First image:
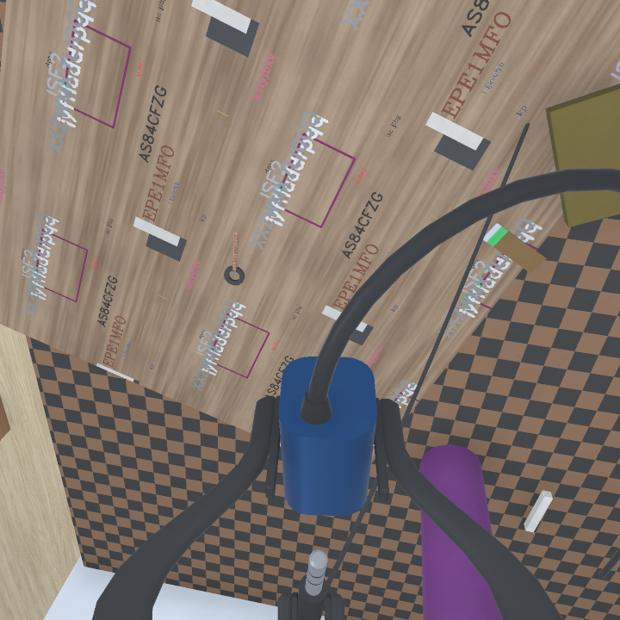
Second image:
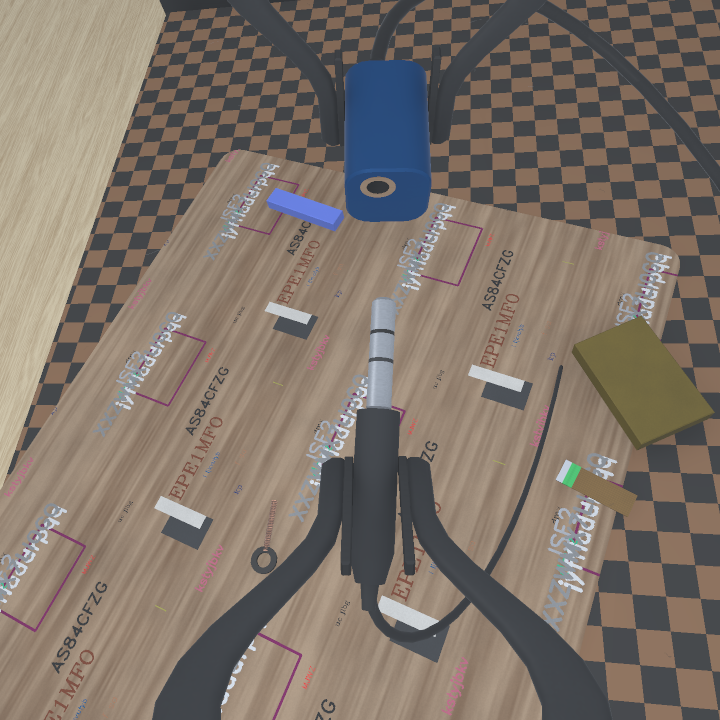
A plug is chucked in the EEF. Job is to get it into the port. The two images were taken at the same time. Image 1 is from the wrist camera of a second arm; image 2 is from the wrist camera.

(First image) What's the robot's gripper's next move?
Tilt the plug's tail end 4 degrees right and 4 degrees closer to the camera, pivoting on its tip. Move the plug 1.0 mm left and 3.5 mm farther from the camera. Then push it straight in.
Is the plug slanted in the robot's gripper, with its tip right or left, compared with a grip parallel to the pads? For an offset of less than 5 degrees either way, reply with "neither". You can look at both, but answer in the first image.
neither
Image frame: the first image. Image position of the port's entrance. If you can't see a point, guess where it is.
(315, 491)
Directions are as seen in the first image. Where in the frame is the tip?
(318, 558)
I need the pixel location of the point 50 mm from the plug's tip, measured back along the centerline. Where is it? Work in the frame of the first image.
(310, 603)
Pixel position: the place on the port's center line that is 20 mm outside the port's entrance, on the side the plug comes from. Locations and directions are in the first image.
(315, 524)
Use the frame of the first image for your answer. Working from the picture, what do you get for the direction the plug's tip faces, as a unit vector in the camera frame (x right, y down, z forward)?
[0.06, -0.71, -0.70]
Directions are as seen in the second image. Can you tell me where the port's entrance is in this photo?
(377, 187)
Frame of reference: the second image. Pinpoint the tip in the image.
(384, 299)
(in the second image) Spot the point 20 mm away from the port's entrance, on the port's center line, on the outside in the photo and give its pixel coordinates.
(378, 249)
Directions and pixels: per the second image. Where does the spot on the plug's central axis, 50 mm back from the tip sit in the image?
(374, 492)
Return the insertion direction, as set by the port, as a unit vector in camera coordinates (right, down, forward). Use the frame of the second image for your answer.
[-0.01, -0.95, 0.31]
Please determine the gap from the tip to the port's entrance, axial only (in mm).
36.9 mm
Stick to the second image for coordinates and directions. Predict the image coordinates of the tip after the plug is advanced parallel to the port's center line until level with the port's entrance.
(381, 180)
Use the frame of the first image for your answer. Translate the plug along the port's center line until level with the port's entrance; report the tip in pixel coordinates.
(319, 502)
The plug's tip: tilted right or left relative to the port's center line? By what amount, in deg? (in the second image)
Right, 4 degrees
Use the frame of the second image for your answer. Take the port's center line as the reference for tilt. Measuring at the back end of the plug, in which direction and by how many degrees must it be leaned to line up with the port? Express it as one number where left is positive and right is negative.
-4°
